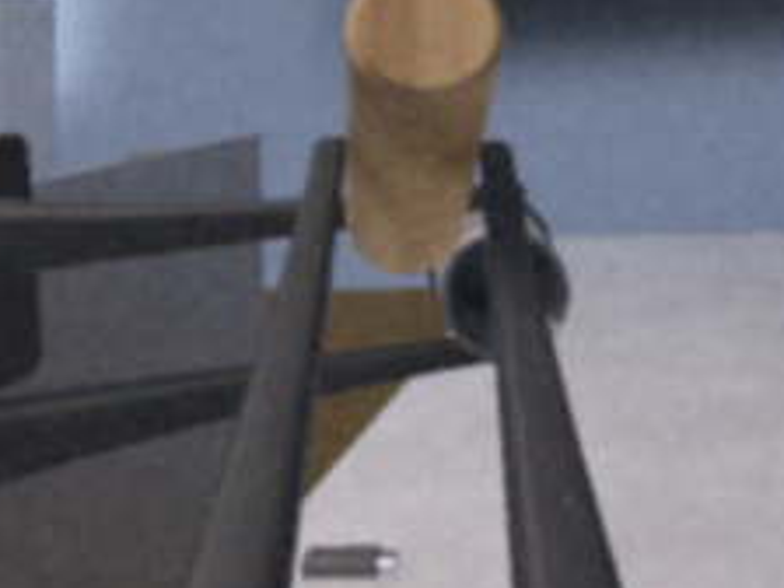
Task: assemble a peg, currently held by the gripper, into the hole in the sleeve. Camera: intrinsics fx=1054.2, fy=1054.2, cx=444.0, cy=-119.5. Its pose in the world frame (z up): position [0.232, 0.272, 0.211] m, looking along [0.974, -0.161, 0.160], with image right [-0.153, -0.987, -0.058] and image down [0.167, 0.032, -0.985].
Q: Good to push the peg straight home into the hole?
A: No. Tilt the peg's tail end 30.8° toward the bottom of the picture, pivoting on its tip. Shift the peg 15.4 mm to the right and 12.5 mm toward the bottom of the picture. Then slide it straight in.
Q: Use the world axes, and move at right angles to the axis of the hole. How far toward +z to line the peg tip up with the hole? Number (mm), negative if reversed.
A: -13.3
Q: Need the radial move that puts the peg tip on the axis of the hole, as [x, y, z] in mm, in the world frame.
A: [-1.4, -14.6, -13.3]
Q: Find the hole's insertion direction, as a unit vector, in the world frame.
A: [0.99, -0.11, 0.02]
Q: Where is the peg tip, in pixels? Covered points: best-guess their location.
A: (405, 218)
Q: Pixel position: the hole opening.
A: (505, 294)
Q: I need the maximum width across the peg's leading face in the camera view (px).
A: 102
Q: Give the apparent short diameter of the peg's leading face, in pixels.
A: 99
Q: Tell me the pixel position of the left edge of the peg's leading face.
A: (354, 218)
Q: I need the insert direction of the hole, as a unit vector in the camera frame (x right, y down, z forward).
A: [-0.04, 0.14, 0.99]
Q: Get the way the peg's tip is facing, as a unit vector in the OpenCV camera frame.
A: [-0.07, 0.63, 0.77]
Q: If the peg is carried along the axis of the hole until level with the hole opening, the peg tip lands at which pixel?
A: (405, 210)
